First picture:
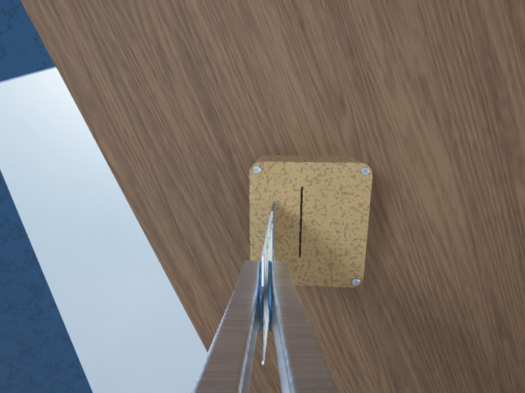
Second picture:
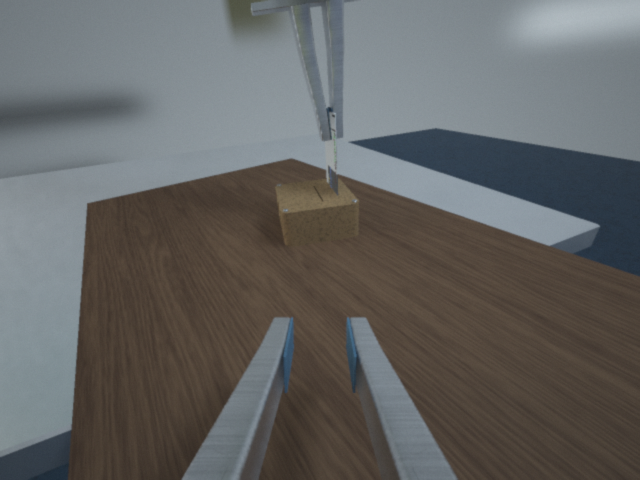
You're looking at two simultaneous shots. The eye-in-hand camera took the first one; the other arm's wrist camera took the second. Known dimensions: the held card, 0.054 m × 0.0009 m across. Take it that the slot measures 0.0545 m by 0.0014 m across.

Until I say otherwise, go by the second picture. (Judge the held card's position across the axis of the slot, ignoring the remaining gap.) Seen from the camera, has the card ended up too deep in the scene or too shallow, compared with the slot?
Too deep
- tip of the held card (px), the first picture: (273, 235)
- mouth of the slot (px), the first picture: (300, 223)
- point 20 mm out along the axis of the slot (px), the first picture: (302, 234)
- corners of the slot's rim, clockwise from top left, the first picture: (300, 188), (302, 188), (300, 256), (298, 256)
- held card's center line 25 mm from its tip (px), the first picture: (271, 250)
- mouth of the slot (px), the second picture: (318, 193)
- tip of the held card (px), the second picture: (332, 188)
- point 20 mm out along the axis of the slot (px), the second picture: (317, 176)
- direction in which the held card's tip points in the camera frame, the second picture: [0.06, 0.87, 0.49]
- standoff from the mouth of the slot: 0.2 mm
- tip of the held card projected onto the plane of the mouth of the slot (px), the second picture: (332, 188)
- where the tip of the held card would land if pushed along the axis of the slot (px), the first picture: (273, 235)
